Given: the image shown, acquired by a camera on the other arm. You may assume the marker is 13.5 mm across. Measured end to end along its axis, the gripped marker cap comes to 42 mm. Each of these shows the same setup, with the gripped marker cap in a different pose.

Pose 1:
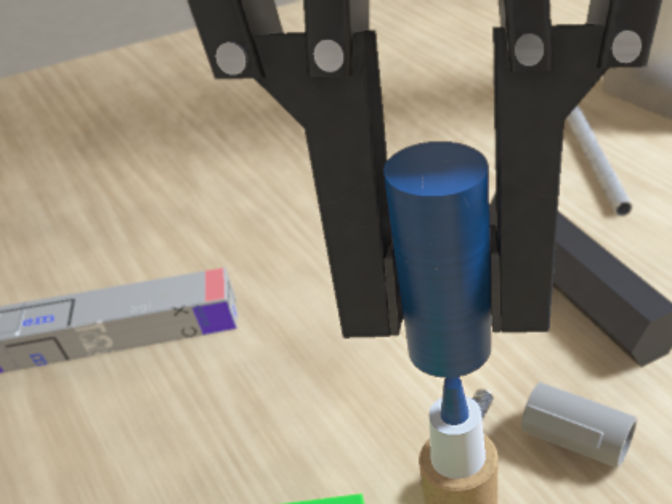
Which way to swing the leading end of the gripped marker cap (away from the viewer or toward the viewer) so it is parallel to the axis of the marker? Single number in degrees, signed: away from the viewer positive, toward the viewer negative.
0
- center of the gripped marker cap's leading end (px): (449, 348)

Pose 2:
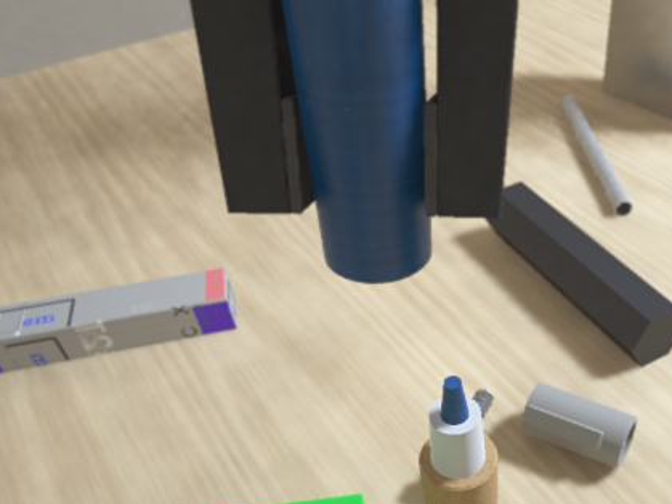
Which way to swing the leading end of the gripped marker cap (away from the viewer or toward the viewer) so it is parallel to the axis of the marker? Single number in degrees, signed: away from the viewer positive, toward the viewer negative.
2
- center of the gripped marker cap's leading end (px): (378, 253)

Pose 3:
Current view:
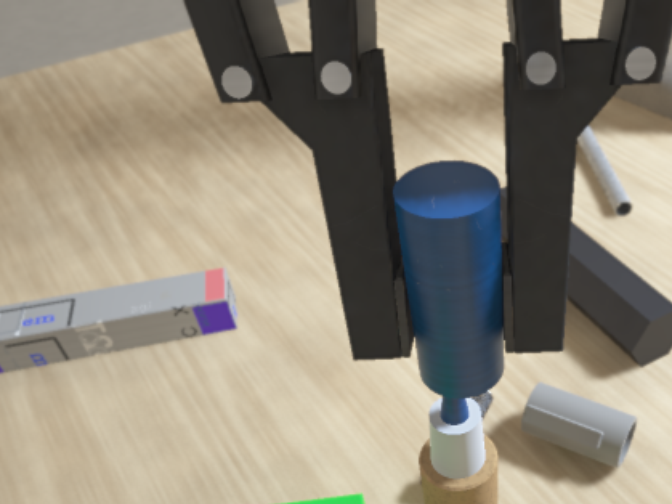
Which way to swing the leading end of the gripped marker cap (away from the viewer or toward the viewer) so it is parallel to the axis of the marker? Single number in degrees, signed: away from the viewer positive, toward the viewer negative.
0
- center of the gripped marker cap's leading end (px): (461, 368)

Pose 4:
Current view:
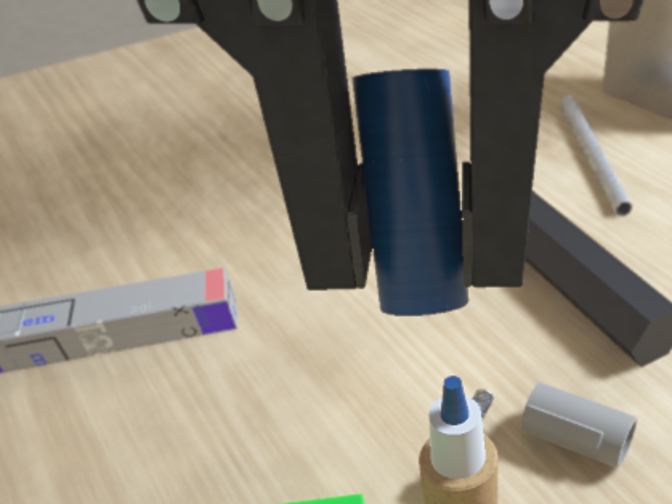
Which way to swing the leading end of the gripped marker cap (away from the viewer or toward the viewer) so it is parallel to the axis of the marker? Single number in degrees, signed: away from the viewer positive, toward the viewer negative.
29
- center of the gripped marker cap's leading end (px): (424, 306)
